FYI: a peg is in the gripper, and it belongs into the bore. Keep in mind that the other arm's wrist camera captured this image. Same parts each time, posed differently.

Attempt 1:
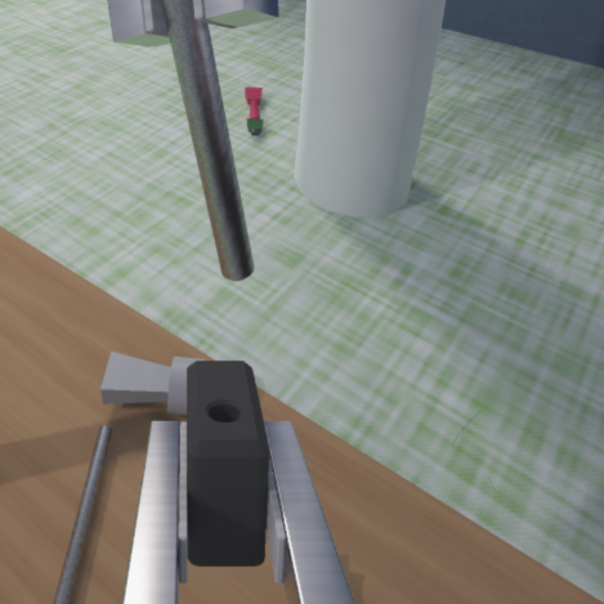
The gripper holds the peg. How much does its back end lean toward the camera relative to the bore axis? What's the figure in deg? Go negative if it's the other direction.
+14
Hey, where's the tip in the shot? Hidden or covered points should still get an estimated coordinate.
[238, 274]
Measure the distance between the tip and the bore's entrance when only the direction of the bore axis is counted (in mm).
28.7 mm

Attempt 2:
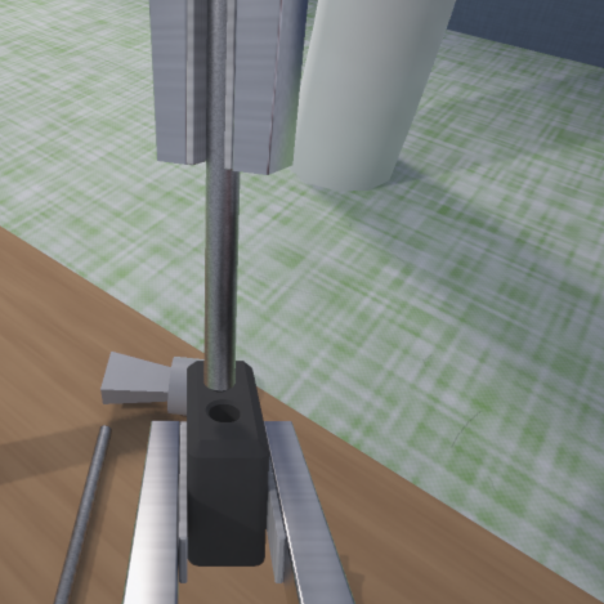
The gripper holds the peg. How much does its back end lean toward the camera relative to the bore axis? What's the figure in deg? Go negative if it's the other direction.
0
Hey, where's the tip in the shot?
[219, 386]
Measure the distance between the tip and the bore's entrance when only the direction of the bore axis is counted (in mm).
6.0 mm

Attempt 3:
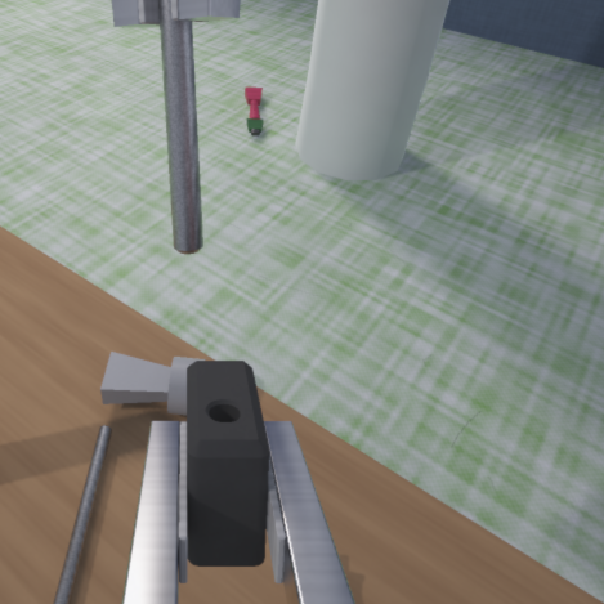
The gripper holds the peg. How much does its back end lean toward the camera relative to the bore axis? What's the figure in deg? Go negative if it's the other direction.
-2
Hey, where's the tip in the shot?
[188, 251]
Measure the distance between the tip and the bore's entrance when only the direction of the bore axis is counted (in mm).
29.1 mm

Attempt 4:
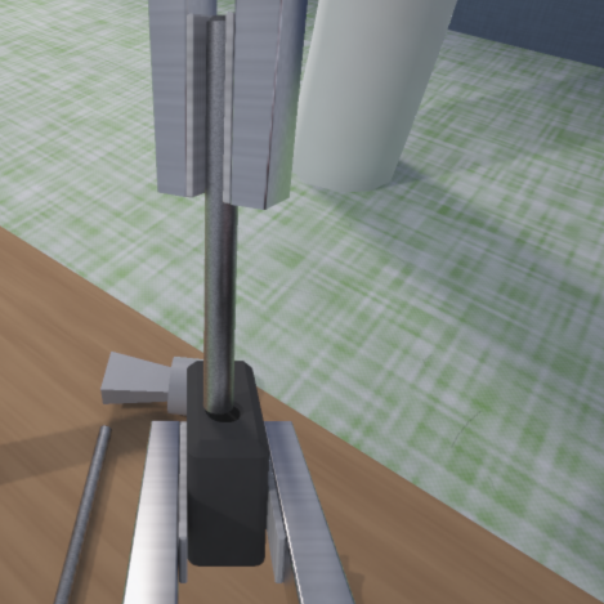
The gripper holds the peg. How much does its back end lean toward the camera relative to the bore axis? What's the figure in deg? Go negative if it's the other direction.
0
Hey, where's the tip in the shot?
[218, 409]
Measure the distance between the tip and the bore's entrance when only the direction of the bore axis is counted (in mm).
0.1 mm

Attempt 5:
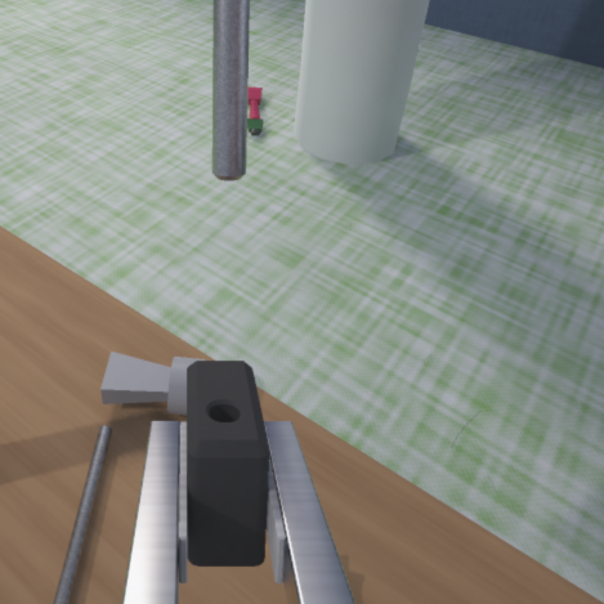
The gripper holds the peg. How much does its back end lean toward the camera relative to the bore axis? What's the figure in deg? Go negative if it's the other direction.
0
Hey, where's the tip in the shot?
[228, 178]
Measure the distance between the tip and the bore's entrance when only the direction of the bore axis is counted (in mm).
45.4 mm

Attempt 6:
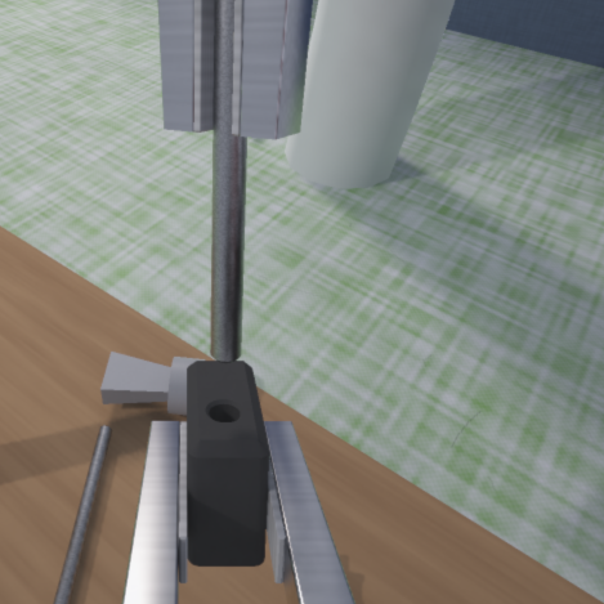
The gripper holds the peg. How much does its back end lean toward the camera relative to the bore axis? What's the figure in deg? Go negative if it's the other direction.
0
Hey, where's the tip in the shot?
[225, 357]
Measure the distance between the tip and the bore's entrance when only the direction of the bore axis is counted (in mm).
11.2 mm

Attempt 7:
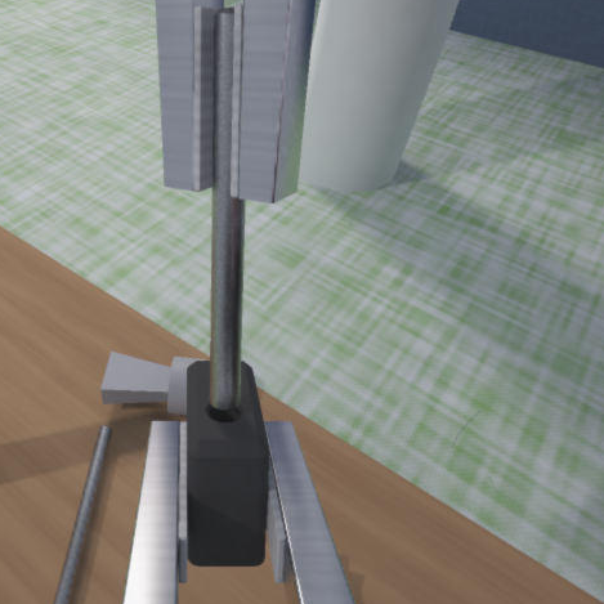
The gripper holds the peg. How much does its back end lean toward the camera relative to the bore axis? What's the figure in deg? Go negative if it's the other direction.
0
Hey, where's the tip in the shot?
[224, 405]
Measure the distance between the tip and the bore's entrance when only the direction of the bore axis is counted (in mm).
1.2 mm

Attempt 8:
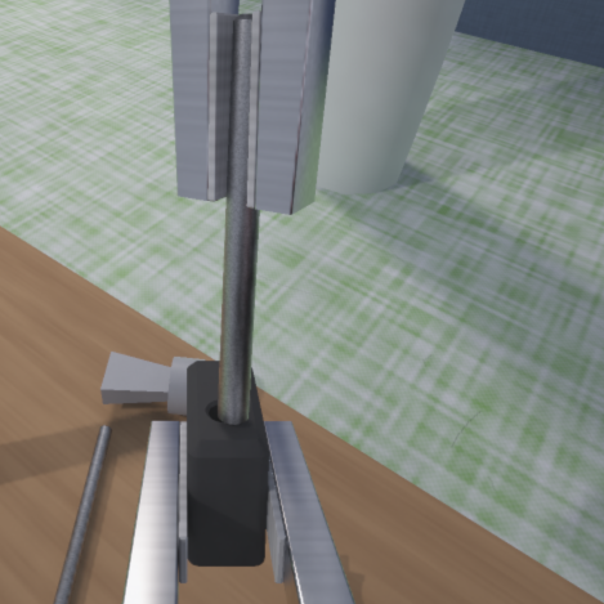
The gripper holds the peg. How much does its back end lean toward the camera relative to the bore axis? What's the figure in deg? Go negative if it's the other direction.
-1
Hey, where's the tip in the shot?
[232, 419]
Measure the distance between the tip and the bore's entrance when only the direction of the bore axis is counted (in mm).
0.2 mm
